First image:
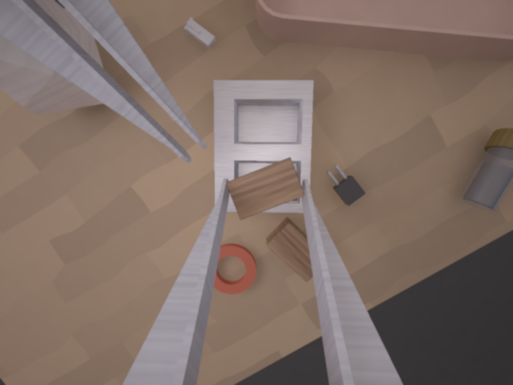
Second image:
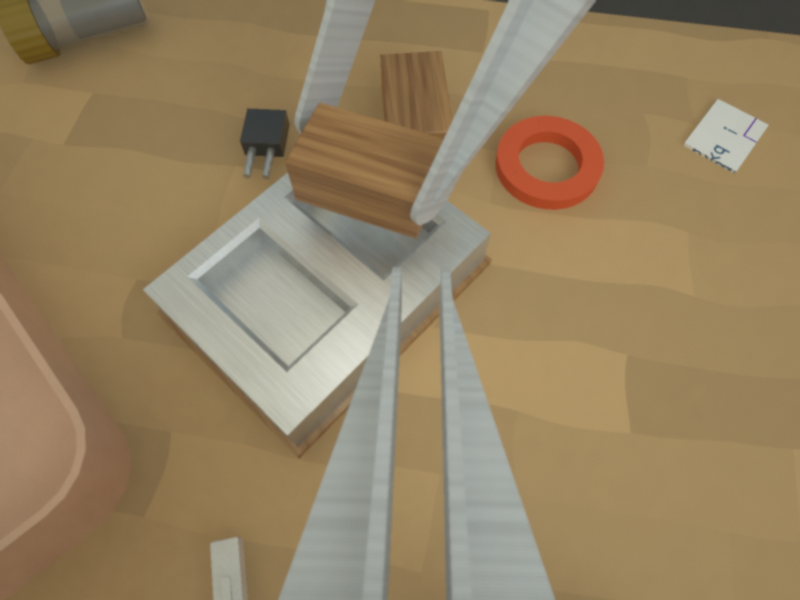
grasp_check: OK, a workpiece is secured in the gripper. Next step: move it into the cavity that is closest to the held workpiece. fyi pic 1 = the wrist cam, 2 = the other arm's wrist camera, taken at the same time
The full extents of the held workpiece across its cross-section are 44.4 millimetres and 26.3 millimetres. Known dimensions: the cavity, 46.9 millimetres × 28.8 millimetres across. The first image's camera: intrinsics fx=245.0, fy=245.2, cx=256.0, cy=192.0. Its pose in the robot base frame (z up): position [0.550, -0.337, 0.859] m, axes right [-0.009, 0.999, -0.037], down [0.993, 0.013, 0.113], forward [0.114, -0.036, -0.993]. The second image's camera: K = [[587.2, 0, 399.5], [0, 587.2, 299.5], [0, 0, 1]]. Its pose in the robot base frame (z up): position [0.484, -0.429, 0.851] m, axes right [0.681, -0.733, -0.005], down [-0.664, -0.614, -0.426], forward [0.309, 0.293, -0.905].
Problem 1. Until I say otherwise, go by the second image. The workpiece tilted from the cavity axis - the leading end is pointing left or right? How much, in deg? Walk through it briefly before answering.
Leading end at (369, 190)
20 mm back along its center line: (366, 153)
If it were straight, that would be at (366, 152)
The difference has a component of 0.2 px left
At about 3.14 px/mm, that's 0.2 / 3.14 = 0.1 mm
Its back end leans asin(0.1 / 20) = 0° that way
Final answer: 0°
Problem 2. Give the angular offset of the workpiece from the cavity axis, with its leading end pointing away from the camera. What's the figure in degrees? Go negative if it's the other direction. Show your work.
If it were straight, the workpiece would be seen about 36° from end-on
It's seen about 36° from end-on
Its back end leans 36 - 36 = 0°
Final answer: 0
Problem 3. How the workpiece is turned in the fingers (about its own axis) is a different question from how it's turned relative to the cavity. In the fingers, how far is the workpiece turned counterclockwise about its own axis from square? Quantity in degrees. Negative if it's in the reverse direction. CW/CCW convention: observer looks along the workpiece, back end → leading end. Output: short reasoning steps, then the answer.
Across its leading end, its midline runs from (313, 172) to (428, 208)
Square in the fingers, that would run from (326, 156) to (415, 226)
So it's rolled about 22° counterclockwise
Final answer: 22
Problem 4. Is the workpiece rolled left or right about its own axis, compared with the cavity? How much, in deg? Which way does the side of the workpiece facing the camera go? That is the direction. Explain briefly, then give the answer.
Across its leading end, its midline runs from (313, 172) to (428, 208)
Matched to the cavity, that would run from (326, 156) to (415, 226)
So it's rolled about 22° right
Final answer: 22° right
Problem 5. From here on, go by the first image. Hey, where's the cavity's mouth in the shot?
(267, 182)
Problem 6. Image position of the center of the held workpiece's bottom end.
(265, 186)
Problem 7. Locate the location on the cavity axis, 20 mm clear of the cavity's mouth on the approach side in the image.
(267, 184)
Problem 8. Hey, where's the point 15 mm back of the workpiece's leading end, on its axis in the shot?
(265, 188)
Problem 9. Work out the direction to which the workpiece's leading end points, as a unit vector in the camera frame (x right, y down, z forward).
[0.04, -0.11, 0.99]
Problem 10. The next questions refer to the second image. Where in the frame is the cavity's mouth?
(364, 209)
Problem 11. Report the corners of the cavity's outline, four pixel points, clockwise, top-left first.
(291, 197), (346, 151), (438, 221), (383, 273)
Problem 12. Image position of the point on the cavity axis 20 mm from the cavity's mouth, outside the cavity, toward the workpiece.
(360, 175)
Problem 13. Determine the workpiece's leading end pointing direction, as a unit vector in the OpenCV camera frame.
[0.01, 0.42, 0.91]
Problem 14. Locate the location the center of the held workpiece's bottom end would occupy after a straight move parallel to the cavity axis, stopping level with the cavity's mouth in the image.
(371, 207)
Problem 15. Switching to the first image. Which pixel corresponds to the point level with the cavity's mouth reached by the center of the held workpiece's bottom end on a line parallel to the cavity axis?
(265, 185)
